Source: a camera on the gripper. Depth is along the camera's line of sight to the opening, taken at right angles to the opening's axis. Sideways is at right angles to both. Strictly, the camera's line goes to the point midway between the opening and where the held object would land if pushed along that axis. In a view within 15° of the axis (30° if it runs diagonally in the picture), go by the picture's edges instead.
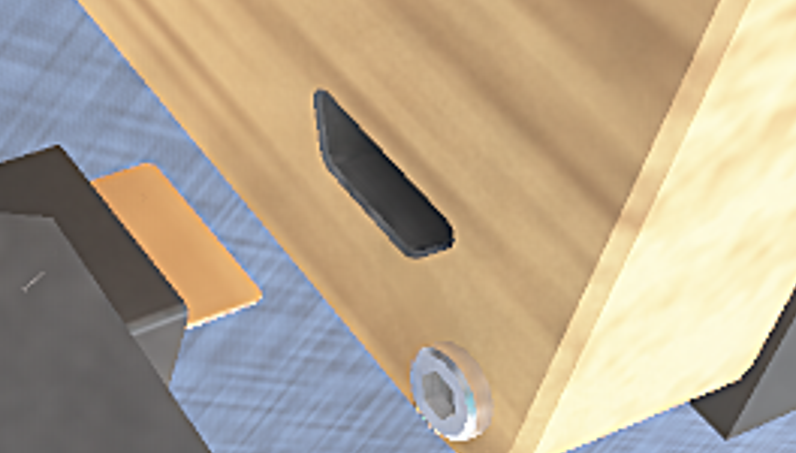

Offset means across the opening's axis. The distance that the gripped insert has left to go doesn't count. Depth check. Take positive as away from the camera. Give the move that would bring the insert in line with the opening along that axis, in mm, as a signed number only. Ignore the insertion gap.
-5
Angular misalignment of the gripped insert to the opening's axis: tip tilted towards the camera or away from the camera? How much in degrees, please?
0°
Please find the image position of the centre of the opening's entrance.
(374, 182)
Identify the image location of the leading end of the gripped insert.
(200, 244)
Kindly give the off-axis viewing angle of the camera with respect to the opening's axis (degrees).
53
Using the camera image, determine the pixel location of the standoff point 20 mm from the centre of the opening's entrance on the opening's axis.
(110, 264)
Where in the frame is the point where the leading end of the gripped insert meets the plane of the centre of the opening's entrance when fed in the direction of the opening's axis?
(332, 202)
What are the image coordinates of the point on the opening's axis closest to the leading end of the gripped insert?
(239, 224)
